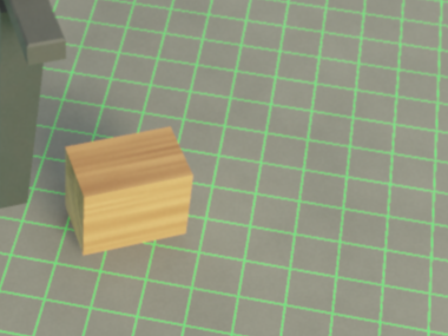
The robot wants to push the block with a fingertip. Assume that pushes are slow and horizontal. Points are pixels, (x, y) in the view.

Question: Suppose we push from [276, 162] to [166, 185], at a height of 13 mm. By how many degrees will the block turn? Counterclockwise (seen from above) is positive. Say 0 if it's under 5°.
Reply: 0
